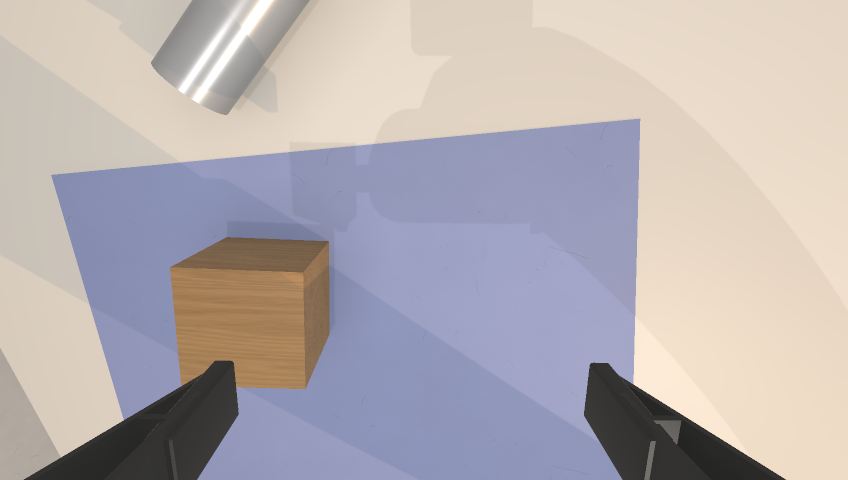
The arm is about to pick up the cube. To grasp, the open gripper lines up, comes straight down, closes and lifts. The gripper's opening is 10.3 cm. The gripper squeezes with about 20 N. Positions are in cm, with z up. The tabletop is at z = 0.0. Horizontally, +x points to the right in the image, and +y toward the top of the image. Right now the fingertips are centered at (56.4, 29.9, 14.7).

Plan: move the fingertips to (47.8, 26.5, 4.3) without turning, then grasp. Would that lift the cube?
Yes.

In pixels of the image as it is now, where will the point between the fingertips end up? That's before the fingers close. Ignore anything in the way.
(257, 338)

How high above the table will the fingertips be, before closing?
4.3 cm

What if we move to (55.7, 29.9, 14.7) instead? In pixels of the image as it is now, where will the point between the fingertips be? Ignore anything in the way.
(387, 389)

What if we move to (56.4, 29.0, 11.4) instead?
(413, 360)
